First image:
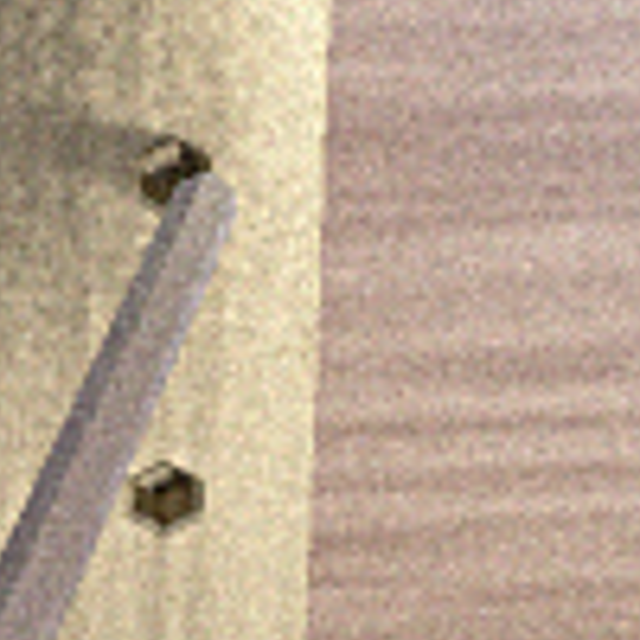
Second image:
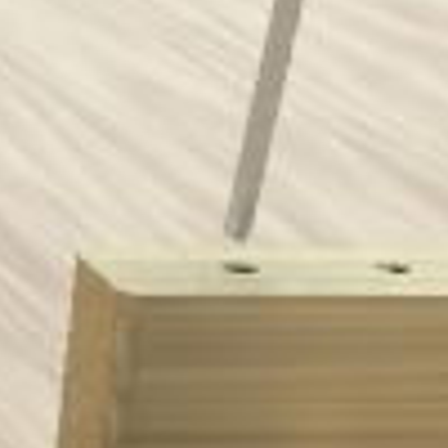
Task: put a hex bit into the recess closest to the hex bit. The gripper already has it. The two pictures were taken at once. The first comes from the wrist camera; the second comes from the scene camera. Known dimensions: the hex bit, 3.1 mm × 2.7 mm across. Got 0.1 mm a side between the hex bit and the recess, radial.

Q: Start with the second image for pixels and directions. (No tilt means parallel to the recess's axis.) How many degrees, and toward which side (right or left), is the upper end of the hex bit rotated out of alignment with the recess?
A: 5° to the right
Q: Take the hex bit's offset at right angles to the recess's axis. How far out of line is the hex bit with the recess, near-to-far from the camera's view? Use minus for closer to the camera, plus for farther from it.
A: +1.4 mm
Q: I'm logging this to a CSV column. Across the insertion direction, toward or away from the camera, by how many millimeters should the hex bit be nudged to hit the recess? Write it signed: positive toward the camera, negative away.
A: 1.4
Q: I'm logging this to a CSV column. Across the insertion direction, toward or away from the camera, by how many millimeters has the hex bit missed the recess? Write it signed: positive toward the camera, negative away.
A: -1.4
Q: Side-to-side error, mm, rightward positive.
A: -0.7 mm
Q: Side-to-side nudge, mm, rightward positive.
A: 0.7 mm
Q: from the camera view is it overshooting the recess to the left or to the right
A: to the left
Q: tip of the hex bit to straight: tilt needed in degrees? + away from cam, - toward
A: -11°
